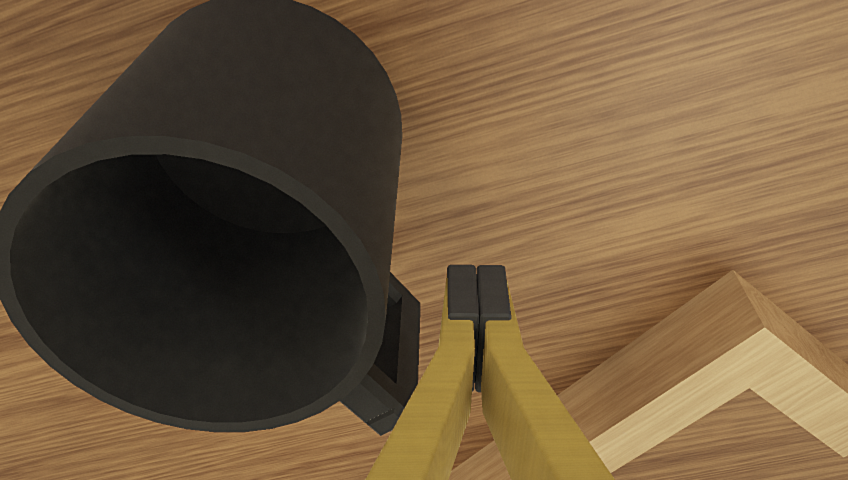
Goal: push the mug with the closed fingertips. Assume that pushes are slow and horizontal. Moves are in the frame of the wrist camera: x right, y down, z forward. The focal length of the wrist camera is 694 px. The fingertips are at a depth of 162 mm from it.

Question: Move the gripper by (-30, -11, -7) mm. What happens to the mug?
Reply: It slides, and turns counterclockwise by about 10° (seen from above).
